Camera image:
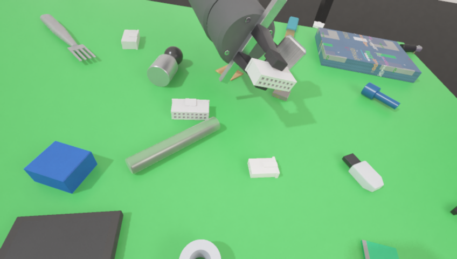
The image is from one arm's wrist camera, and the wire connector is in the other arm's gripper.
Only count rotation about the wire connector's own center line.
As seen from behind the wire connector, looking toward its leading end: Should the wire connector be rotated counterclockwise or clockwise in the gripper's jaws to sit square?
counterclockwise
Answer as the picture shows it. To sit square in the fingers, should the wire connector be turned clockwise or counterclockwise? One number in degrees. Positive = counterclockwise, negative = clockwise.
-9
